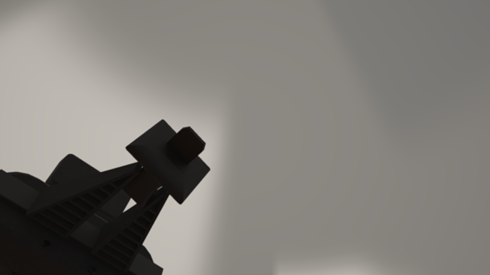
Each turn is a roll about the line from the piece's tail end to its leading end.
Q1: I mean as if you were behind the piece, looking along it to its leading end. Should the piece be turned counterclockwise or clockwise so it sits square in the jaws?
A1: Clockwise
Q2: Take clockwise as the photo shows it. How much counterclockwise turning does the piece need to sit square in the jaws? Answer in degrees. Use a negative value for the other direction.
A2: 18.5
